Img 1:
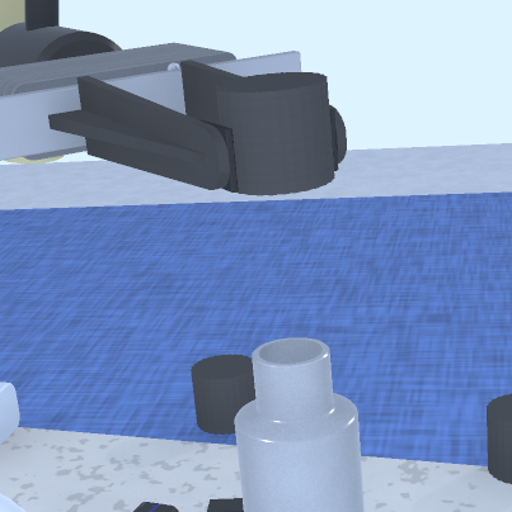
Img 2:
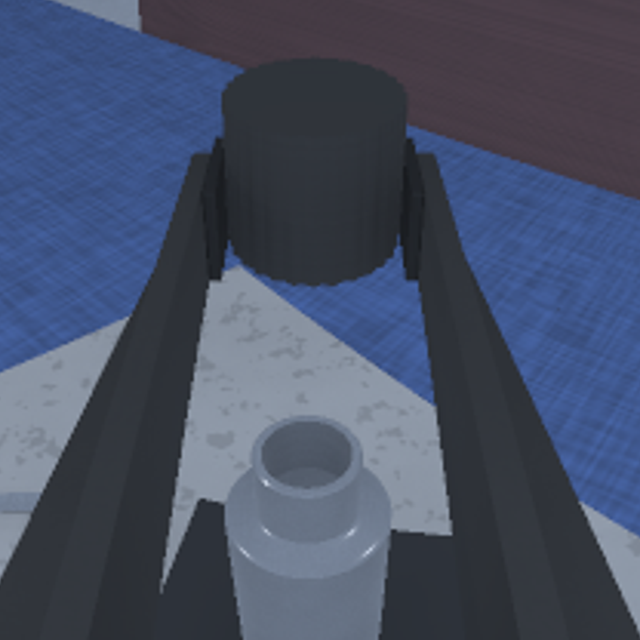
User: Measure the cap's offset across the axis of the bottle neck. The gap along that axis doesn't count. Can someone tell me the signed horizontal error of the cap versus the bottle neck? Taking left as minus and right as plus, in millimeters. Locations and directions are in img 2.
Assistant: +1.9 mm

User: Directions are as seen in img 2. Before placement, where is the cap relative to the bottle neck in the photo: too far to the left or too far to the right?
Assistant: It's too far to the right.

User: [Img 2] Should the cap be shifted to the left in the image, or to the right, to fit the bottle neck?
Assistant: It should be shifted to the left.

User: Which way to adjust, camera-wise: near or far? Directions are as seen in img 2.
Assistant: Near.

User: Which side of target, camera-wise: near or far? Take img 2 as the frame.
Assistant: Far.

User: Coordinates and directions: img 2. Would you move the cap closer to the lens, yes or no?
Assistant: Yes
